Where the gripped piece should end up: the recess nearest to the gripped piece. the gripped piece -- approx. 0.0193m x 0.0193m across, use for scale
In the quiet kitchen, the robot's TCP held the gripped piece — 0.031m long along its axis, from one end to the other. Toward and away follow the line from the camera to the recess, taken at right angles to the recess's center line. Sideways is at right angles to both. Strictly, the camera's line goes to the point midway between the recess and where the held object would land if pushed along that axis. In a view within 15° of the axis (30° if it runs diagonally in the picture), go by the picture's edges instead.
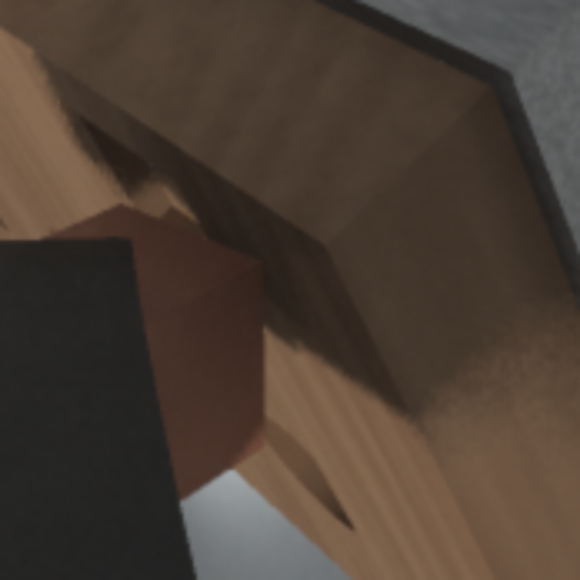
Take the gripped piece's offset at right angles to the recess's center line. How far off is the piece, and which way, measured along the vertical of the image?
11 mm toward the bottom

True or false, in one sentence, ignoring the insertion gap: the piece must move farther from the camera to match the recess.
True, it must move farther from the camera.

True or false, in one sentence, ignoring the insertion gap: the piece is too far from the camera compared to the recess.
False, it is not too far from the camera.

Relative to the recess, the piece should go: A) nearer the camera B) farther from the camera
B

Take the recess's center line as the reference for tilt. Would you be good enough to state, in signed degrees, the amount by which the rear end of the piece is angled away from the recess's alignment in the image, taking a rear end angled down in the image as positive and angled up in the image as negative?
-12°

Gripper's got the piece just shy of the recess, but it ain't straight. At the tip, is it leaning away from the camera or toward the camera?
Away
